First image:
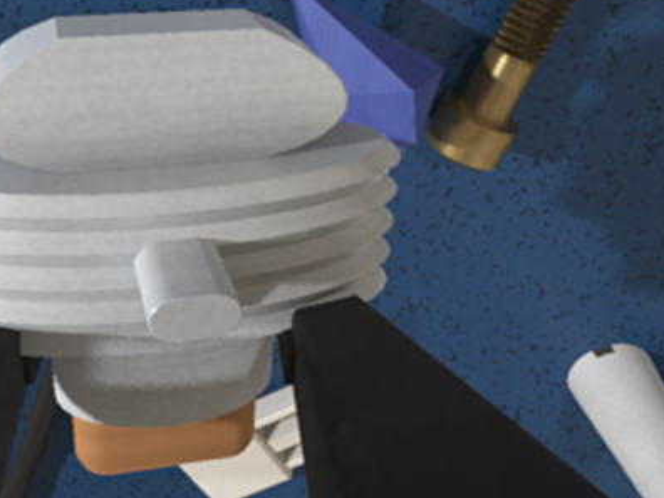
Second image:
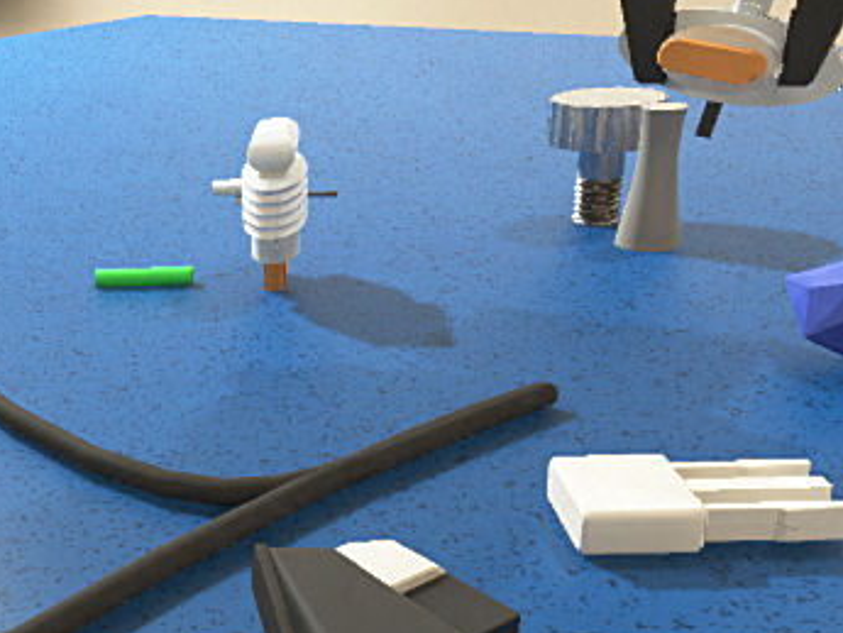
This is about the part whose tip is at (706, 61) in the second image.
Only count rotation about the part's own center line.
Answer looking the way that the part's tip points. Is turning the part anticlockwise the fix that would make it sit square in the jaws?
No
